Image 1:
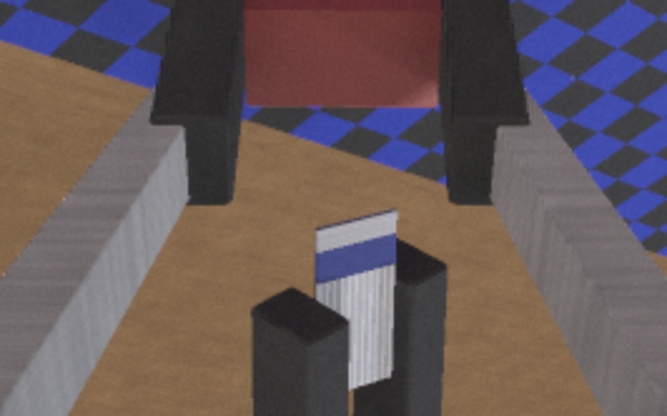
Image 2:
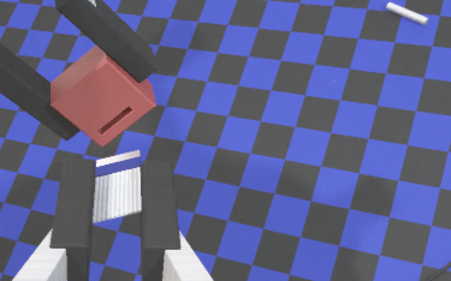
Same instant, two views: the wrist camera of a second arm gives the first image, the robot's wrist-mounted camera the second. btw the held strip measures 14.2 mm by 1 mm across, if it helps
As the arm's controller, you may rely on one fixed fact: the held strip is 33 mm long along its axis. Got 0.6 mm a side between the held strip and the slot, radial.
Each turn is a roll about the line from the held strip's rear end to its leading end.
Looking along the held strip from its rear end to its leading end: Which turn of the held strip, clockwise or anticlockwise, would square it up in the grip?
clockwise
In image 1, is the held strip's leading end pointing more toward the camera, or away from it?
toward
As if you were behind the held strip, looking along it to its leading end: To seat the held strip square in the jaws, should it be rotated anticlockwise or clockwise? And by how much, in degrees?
clockwise, 18°
